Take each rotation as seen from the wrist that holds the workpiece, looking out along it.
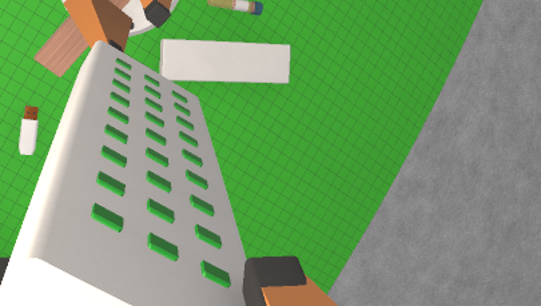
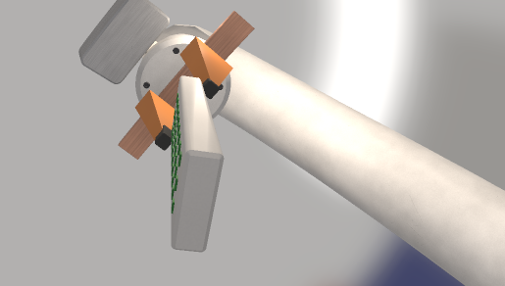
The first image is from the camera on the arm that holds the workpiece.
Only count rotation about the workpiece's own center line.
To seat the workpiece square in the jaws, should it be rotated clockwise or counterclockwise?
counterclockwise
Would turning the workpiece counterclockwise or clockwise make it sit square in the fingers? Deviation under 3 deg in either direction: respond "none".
counterclockwise
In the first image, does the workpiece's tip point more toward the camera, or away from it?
away
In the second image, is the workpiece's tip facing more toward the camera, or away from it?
toward
